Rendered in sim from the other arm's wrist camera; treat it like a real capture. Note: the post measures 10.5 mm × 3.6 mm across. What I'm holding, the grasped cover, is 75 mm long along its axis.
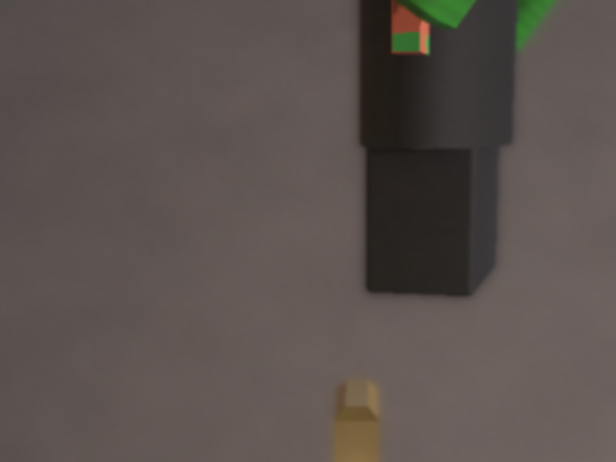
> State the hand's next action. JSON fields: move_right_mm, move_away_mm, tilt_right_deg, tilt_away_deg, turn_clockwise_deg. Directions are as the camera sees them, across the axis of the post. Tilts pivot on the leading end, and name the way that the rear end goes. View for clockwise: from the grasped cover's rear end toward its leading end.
{"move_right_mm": -6.2, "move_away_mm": 3.2, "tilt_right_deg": 0, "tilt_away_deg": 0, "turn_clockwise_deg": -14}
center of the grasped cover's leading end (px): (435, 280)
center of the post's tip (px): (356, 392)
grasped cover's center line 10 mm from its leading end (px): (437, 148)
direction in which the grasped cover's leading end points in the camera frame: [0.00, 0.98, 0.19]
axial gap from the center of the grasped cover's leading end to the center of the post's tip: 9.8 mm
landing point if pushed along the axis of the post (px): (433, 403)
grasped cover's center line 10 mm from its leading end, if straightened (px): (437, 148)
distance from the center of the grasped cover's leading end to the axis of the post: 7.0 mm
